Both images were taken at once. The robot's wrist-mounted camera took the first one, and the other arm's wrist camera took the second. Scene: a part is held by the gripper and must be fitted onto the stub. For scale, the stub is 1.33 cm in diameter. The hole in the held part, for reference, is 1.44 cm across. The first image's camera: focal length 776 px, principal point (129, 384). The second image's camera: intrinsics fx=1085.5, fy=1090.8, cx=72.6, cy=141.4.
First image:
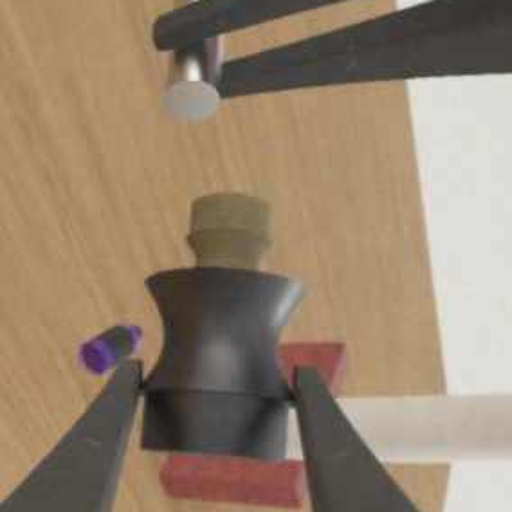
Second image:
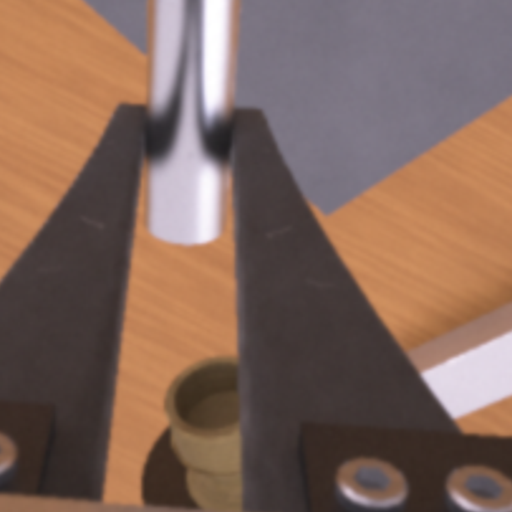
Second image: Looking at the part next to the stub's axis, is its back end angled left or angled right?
Right

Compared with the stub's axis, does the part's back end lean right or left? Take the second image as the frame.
Right

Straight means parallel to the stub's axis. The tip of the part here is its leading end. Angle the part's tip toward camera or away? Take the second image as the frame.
away

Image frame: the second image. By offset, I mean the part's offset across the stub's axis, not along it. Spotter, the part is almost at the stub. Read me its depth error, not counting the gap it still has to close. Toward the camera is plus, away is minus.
+8.6 mm

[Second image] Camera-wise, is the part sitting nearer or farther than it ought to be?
nearer

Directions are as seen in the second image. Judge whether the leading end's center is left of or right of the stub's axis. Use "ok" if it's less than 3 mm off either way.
Right

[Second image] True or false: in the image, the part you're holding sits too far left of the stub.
False
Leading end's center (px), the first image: (231, 206)
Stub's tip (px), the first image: (192, 101)
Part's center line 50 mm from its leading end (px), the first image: (214, 425)
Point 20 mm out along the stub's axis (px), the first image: (187, 168)
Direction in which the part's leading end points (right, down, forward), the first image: [0.09, -0.99, 0.11]
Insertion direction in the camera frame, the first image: [0.08, -0.91, 0.40]
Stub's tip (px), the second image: (184, 221)
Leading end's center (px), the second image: (216, 395)
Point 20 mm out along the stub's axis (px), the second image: (180, 322)
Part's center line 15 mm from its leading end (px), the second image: (236, 454)
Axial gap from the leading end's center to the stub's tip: 27.6 mm
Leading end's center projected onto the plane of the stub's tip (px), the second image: (225, 253)
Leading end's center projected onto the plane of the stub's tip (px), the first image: (234, 112)
